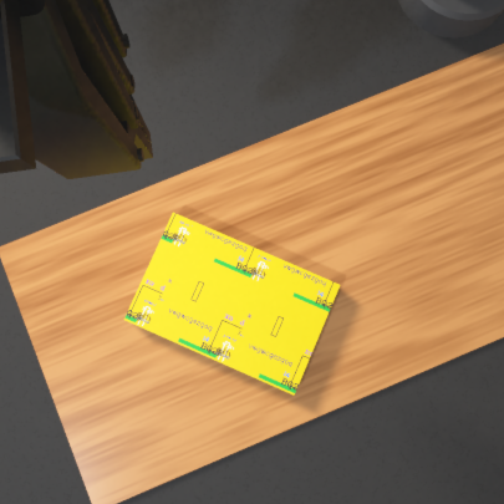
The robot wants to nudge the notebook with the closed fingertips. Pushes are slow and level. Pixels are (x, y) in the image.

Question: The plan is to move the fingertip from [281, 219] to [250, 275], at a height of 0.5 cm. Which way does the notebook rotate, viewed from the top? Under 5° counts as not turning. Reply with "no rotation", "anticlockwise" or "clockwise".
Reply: no rotation
